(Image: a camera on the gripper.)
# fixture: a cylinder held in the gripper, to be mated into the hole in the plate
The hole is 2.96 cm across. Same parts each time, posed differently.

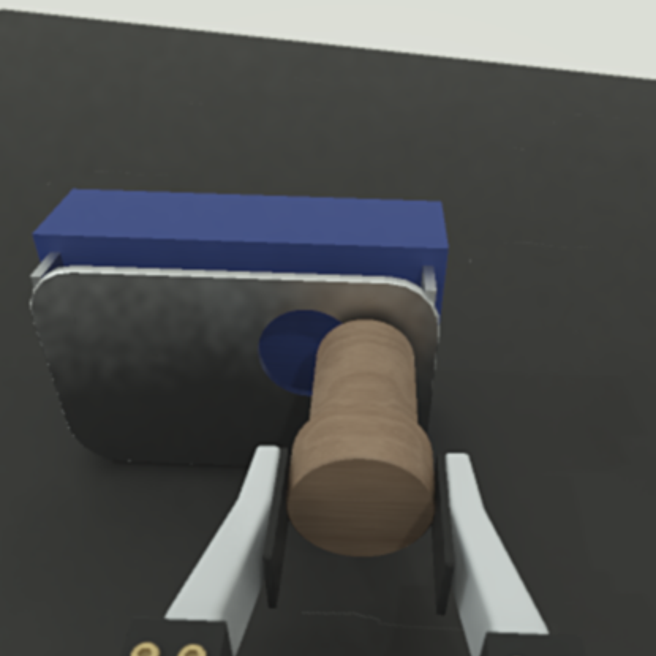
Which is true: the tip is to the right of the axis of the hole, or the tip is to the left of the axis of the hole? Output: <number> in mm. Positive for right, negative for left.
17
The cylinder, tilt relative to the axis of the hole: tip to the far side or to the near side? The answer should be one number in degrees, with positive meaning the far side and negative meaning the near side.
-3
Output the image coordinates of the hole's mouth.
[308, 354]

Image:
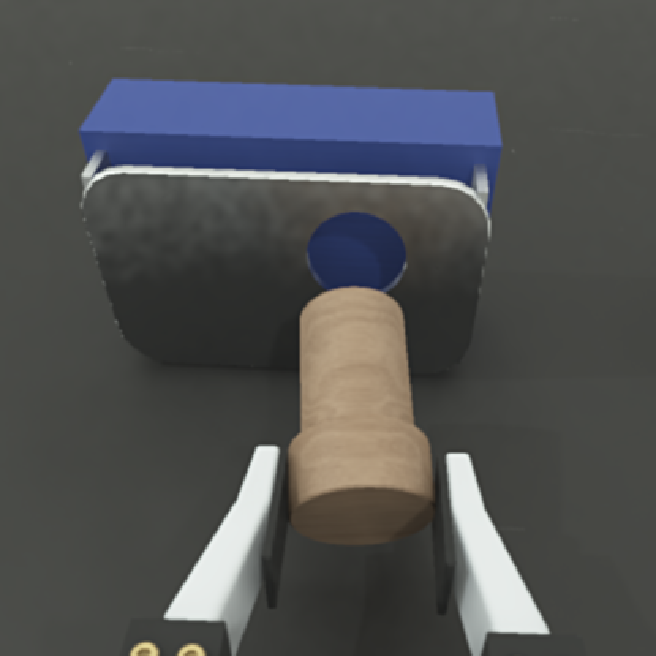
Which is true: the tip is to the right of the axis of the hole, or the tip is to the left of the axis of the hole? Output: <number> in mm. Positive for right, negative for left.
0
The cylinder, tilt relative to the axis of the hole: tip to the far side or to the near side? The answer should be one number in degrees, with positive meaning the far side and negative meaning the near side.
-12
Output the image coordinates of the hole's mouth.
[356, 258]

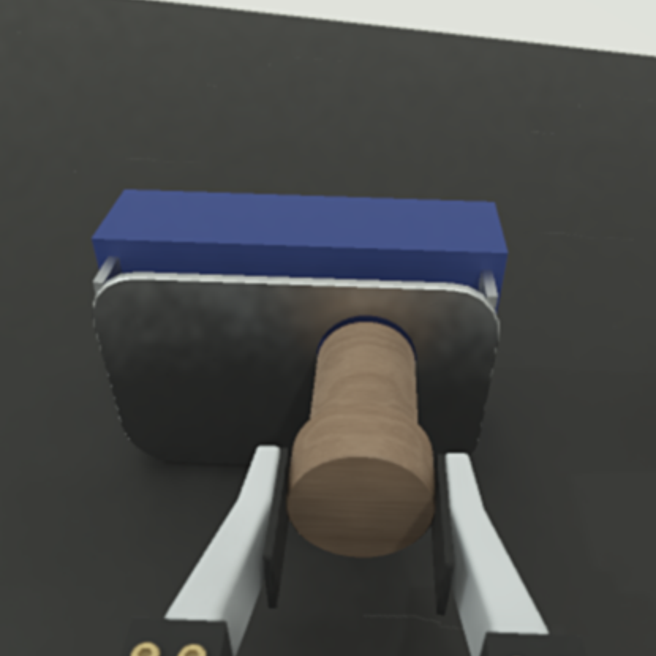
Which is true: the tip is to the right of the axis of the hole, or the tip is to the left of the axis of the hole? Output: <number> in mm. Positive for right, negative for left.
0
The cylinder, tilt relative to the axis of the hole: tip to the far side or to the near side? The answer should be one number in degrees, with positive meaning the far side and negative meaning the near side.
0
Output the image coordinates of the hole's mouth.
[366, 359]

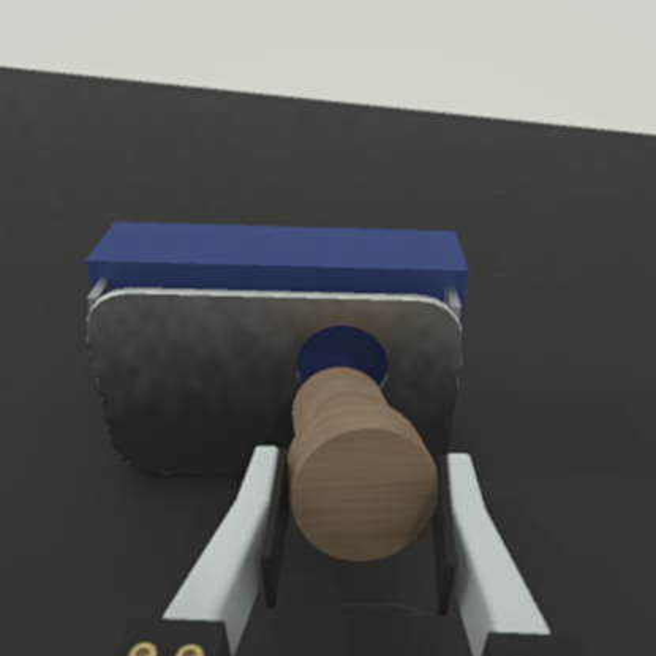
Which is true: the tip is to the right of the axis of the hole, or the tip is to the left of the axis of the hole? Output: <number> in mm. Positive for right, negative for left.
-1
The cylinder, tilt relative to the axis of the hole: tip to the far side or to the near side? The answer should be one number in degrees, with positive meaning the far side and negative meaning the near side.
14
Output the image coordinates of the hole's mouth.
[342, 367]
